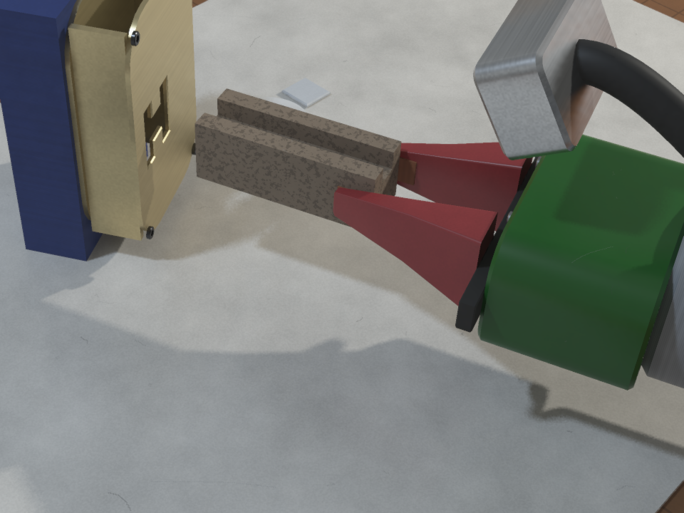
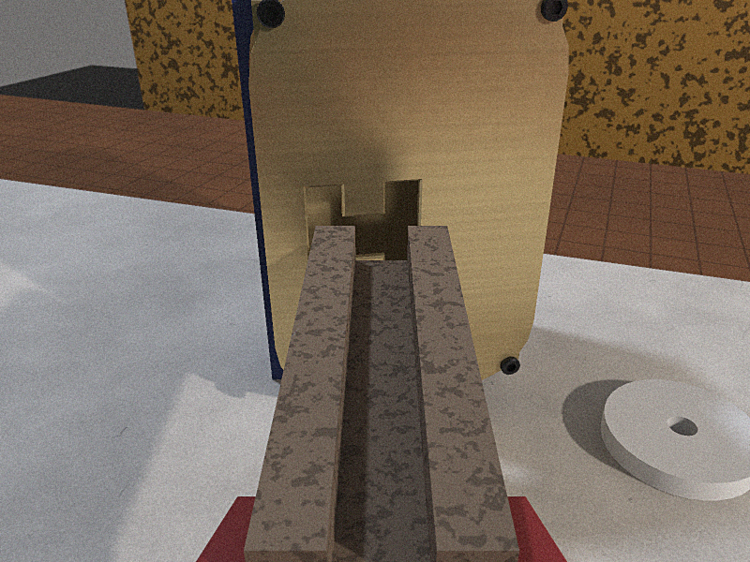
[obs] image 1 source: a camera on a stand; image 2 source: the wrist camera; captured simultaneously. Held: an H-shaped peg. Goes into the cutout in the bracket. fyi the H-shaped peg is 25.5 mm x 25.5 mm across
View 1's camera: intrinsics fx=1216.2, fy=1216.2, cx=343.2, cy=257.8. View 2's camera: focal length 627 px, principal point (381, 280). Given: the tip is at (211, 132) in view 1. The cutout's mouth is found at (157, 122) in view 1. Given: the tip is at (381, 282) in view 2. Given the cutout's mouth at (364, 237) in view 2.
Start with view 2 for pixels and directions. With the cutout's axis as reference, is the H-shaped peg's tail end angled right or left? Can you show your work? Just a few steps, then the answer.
Tip at (381, 282)
50 mm back along its center line: (381, 466)
If it were straight, that would be at (448, 461)
The difference has a component of 64.4 px left
At about 7.45 px/mm, that's 64.4 / 7.45 = 8.6 mm
Its tail end leans asin(8.6 / 50) = 10° that way, so its tip points right
=> Left
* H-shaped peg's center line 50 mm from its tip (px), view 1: (329, 169)
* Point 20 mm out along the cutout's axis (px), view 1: (206, 131)
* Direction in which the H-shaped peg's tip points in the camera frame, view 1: [-0.92, -0.31, 0.26]
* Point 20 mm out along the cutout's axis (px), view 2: (379, 278)
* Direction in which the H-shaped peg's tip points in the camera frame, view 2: [0.00, -0.49, 0.87]
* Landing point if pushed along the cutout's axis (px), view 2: (364, 237)
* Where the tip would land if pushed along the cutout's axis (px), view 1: (157, 122)
